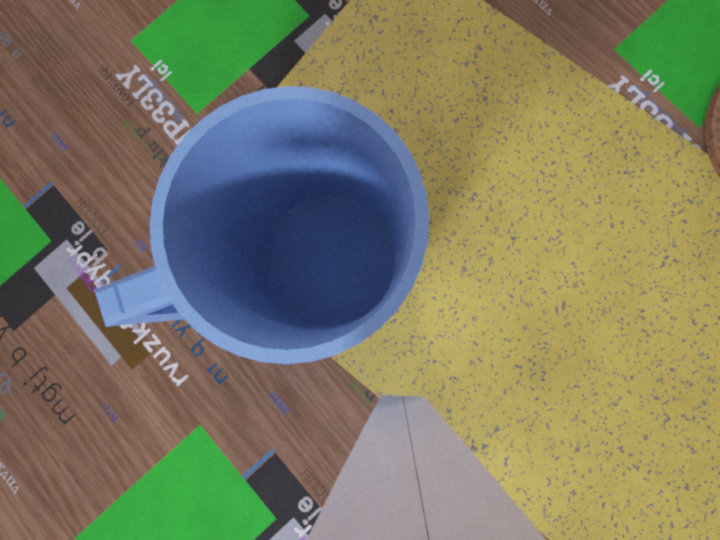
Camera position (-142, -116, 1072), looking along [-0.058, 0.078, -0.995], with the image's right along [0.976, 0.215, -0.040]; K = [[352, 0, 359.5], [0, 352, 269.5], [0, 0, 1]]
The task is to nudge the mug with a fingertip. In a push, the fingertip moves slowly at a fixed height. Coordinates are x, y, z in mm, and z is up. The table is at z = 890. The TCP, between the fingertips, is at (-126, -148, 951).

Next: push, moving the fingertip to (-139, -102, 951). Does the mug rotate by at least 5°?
Yes.

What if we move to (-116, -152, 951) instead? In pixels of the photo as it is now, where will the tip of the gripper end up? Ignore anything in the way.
(427, 425)

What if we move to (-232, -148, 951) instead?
(100, 335)

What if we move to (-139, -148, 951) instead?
(362, 397)

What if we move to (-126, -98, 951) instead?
(431, 260)

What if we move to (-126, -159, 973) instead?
(399, 472)

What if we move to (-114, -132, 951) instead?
(446, 366)

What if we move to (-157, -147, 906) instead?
(327, 360)

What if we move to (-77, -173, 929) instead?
(509, 486)
